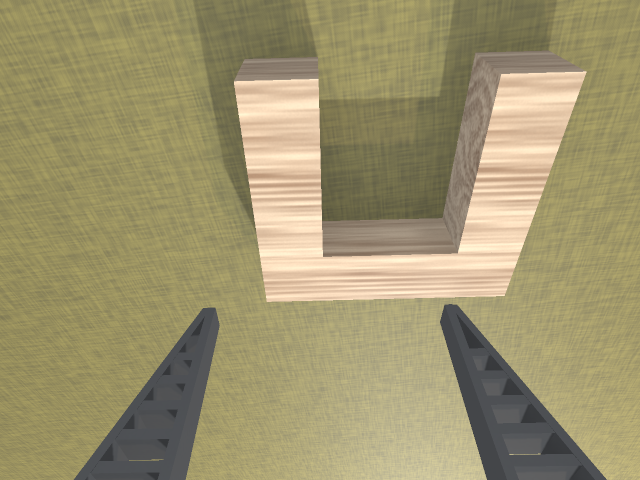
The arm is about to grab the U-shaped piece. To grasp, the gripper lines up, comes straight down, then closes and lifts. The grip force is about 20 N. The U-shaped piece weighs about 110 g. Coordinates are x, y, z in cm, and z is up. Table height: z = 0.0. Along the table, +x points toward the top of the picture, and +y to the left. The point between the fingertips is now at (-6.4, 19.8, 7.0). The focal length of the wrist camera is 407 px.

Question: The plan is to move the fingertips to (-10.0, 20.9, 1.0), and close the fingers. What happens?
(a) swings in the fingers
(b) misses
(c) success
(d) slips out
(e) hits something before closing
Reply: e

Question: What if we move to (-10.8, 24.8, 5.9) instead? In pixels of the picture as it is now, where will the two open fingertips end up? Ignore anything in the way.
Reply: (117, 366) and (295, 363)

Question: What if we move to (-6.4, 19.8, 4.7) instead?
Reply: (229, 269) and (426, 266)
